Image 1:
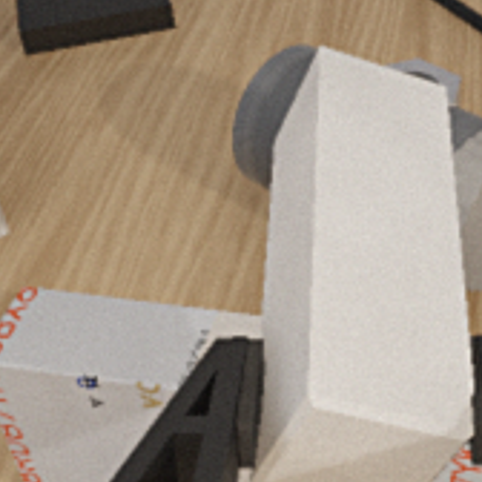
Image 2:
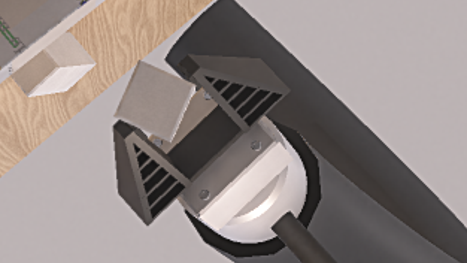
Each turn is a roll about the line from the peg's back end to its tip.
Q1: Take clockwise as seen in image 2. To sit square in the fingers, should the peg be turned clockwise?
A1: Yes
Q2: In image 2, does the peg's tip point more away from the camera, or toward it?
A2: Toward
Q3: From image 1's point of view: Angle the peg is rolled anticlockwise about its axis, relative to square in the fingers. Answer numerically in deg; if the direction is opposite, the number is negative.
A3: -23
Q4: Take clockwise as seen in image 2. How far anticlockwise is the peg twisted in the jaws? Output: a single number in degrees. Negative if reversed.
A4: +23
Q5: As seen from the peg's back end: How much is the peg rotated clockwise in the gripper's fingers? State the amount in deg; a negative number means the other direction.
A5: +23
